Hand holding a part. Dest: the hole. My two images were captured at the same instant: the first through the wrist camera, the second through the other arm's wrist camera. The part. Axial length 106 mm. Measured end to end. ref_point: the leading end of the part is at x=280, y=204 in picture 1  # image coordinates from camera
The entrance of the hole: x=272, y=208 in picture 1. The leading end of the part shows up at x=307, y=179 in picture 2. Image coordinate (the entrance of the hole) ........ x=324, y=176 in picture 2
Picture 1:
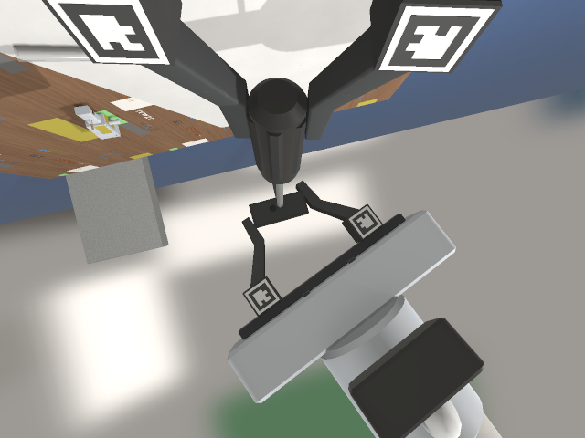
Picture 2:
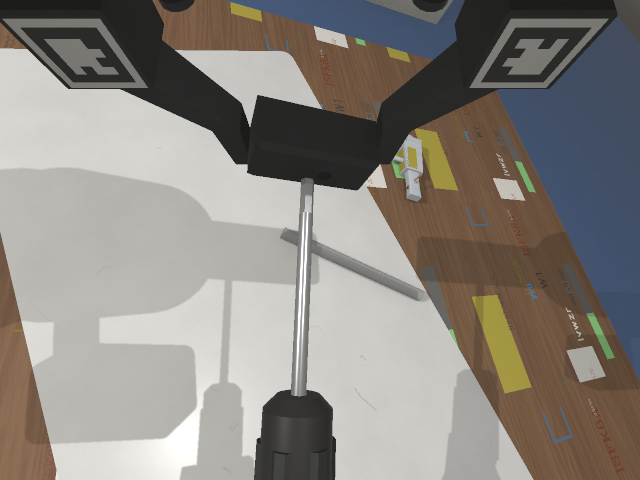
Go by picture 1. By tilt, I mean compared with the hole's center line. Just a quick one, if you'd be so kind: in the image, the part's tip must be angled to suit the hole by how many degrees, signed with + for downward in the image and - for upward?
-11.0°
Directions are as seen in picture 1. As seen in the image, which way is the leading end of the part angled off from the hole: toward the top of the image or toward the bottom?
bottom
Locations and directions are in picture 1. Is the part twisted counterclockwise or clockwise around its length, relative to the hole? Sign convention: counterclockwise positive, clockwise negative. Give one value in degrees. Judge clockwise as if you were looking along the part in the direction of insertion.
0.0
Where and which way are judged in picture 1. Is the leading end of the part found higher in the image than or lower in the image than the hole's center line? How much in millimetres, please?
Higher, 2 mm
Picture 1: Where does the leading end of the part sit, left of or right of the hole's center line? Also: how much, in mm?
Right, 4 mm
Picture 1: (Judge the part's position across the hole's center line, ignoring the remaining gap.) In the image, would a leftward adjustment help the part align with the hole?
Yes
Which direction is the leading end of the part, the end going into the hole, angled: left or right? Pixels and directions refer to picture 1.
right
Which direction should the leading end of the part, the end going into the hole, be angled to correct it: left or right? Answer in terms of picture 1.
left
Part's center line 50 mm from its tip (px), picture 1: x=279, y=173
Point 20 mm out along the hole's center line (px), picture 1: x=273, y=205
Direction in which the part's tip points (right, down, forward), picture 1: [-0.03, 0.24, 0.97]
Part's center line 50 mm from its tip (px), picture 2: x=299, y=368
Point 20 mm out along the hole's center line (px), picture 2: x=327, y=241
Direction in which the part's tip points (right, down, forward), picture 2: [0.03, -0.98, 0.21]
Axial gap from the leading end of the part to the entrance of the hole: 1 mm
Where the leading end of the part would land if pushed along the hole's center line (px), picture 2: x=307, y=175
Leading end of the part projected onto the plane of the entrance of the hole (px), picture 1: x=280, y=205
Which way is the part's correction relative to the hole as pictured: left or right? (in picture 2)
Right
